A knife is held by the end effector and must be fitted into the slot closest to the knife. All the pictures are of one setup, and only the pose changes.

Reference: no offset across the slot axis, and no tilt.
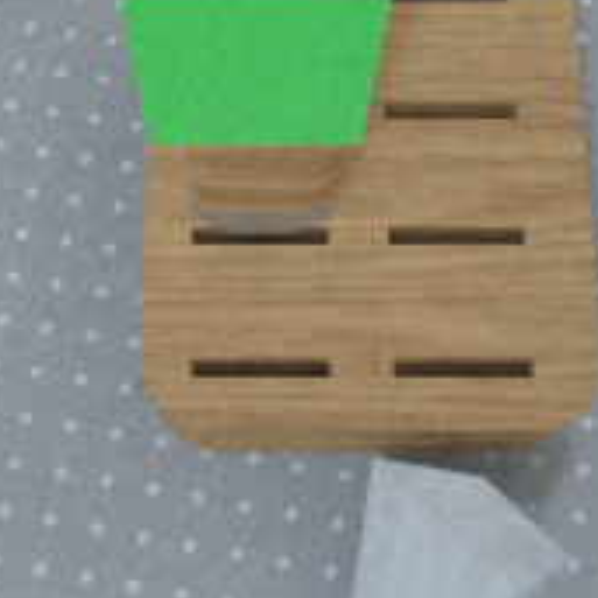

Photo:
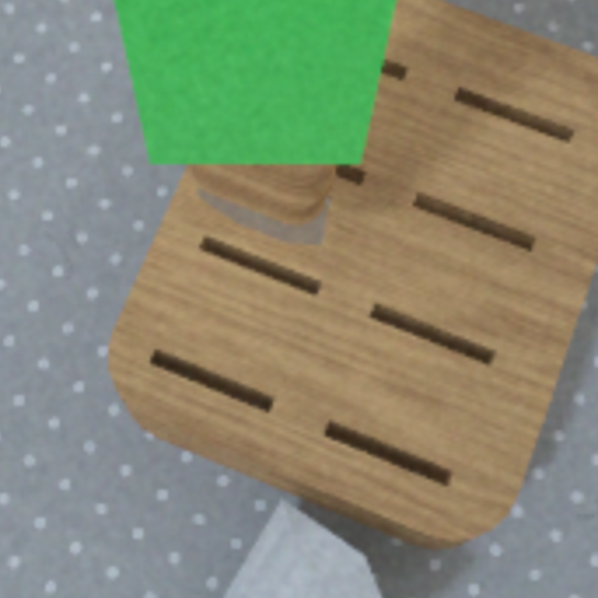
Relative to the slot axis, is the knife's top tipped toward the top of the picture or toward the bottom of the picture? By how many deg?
0°

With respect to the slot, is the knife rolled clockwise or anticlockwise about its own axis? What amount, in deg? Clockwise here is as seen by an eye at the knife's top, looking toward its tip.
0°

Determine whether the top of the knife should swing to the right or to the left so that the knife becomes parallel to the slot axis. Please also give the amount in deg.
0°
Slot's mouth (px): [260, 265]
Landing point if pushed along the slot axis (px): [260, 262]

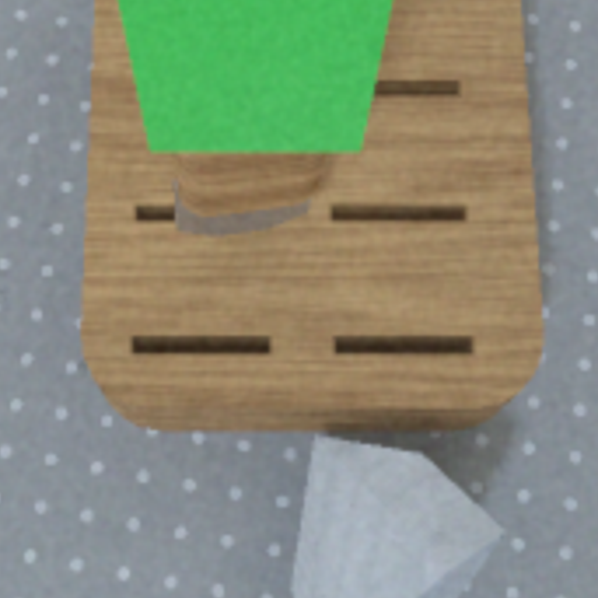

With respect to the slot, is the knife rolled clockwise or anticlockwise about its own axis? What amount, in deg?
Anticlockwise, 9°

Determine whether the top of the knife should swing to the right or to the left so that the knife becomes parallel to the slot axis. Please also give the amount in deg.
Left, 2°
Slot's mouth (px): [202, 213]
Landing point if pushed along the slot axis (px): [240, 233]
